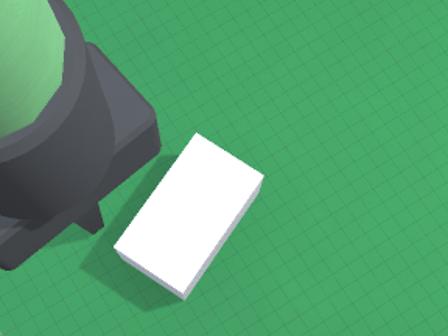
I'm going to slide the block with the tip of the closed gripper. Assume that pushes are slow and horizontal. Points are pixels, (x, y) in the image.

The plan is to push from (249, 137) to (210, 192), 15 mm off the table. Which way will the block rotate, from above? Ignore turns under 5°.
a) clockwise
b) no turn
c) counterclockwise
b

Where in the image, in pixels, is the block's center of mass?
(190, 218)

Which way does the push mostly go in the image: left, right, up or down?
down
